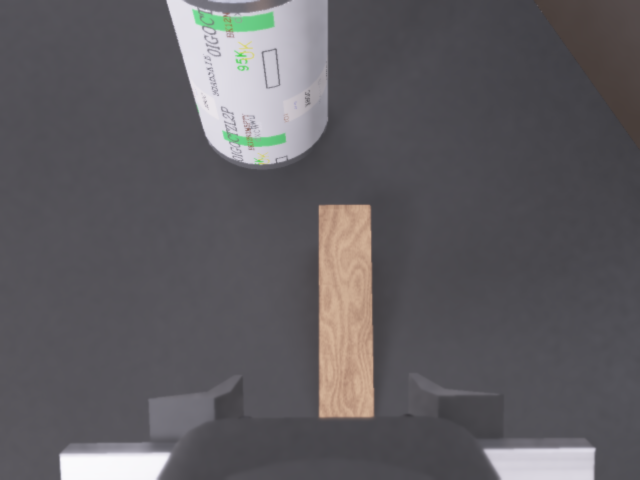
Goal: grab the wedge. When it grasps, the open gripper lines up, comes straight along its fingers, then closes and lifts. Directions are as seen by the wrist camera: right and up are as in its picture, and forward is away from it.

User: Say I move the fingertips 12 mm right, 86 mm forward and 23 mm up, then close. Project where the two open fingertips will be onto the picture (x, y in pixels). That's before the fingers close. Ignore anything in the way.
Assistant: (296, 295) and (405, 293)

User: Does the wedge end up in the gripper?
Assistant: No

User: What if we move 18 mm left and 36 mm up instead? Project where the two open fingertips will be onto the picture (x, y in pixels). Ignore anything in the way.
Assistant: (182, 279) and (347, 277)

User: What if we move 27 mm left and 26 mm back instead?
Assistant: (121, 431) and (316, 429)
